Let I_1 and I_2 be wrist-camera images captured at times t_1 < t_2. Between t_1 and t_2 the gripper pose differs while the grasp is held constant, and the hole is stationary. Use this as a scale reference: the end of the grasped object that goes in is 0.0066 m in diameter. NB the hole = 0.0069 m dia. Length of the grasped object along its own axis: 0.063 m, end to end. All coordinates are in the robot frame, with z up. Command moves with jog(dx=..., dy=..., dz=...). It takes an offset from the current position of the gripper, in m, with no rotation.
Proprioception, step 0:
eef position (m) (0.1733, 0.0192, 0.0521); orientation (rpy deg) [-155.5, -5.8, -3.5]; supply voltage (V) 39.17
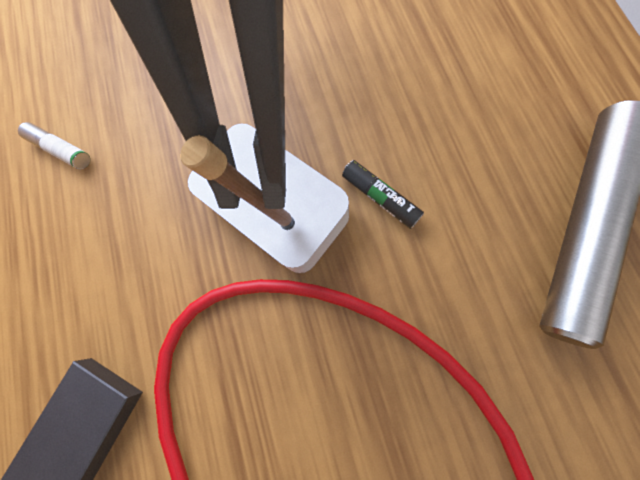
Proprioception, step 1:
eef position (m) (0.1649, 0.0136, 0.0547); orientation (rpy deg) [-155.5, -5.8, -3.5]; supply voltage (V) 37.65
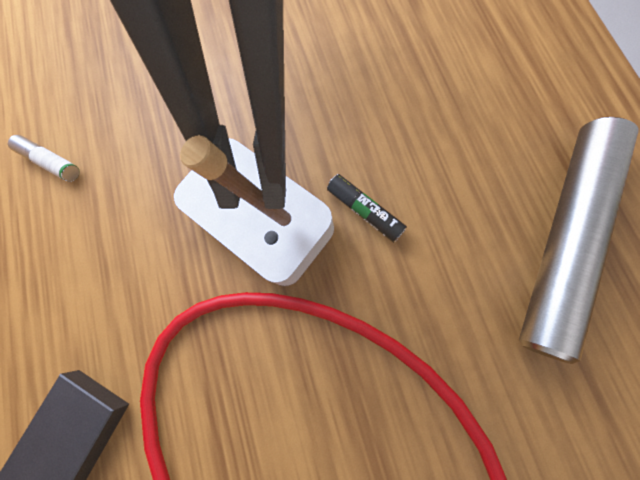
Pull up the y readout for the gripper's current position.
0.0136 m
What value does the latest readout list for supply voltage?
37.65 V
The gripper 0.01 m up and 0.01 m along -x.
jog(dx=-0.0100, dy=0.0000, dz=0.0100)
